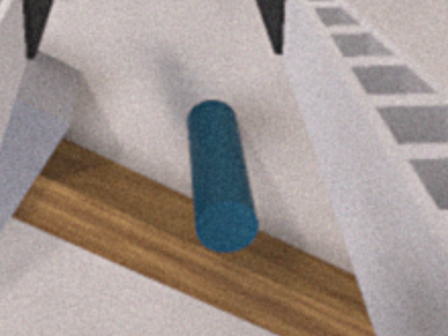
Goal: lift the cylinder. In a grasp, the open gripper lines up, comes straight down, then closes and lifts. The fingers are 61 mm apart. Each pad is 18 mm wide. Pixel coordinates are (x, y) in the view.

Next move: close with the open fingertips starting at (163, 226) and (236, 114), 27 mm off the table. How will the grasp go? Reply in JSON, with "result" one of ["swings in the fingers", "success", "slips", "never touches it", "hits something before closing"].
{"result": "success"}
